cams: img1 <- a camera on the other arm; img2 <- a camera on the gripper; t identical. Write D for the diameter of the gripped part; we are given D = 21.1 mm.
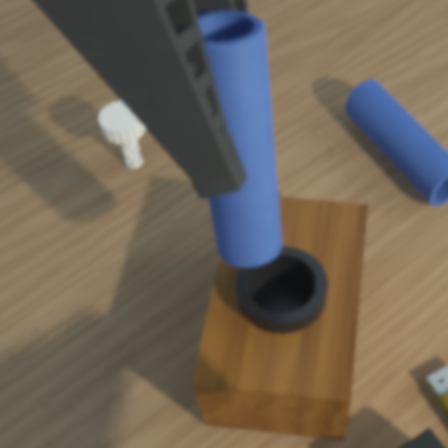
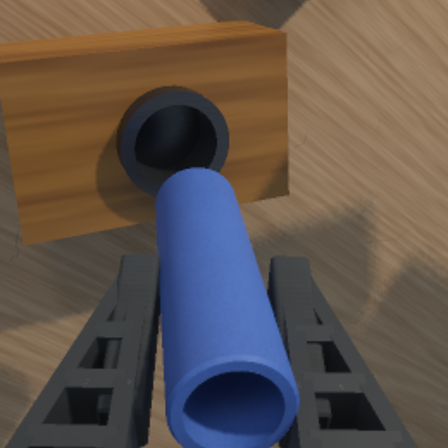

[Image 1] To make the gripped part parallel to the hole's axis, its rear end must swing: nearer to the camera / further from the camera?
nearer
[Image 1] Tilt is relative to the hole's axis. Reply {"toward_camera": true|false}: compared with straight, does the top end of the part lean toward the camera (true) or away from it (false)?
{"toward_camera": false}
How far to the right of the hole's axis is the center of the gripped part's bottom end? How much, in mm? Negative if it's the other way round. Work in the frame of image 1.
-9.7
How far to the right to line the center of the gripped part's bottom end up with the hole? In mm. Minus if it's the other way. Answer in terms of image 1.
9.7
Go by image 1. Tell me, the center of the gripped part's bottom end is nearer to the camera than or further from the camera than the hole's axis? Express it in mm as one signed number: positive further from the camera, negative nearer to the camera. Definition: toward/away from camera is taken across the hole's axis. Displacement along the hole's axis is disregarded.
2.9
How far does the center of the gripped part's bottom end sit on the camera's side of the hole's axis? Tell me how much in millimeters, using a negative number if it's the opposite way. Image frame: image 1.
-2.9
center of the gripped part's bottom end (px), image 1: (249, 245)
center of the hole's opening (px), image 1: (281, 283)
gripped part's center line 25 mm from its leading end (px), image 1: (241, 179)
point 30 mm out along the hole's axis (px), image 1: (278, 228)
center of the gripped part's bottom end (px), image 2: (195, 204)
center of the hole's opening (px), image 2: (176, 146)
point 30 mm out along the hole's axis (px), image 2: (210, 183)
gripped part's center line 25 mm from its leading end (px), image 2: (205, 257)
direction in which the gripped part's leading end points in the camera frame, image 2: [-0.10, -0.34, 0.93]
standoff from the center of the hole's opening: 19.0 mm
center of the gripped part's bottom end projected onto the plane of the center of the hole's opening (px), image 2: (176, 179)
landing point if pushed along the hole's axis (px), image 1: (253, 278)
